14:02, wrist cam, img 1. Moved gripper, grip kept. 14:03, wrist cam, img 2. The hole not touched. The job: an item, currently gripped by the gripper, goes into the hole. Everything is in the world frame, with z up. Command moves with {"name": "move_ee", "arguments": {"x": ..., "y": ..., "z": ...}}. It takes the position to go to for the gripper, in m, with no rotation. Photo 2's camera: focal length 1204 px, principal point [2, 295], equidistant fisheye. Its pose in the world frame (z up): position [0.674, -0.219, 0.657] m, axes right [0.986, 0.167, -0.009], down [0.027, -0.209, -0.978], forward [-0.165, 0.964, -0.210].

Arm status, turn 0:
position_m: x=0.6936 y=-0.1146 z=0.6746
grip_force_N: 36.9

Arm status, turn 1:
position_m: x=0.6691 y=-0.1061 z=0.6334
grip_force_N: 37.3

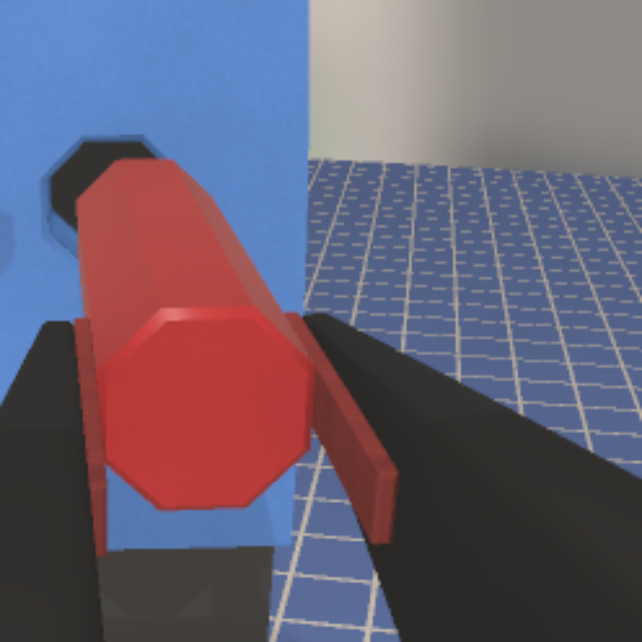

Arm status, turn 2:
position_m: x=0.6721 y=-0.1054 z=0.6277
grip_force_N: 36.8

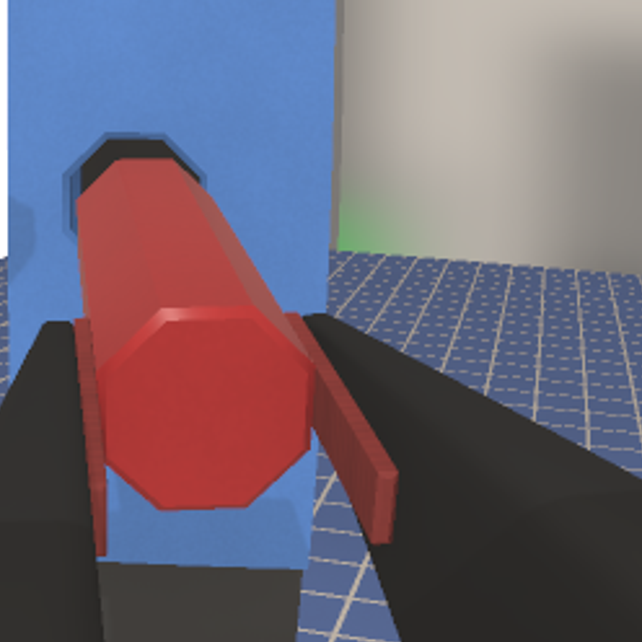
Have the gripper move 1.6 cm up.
{"name": "move_ee", "arguments": {"x": 0.6721, "y": -0.1054, "z": 0.6437}}
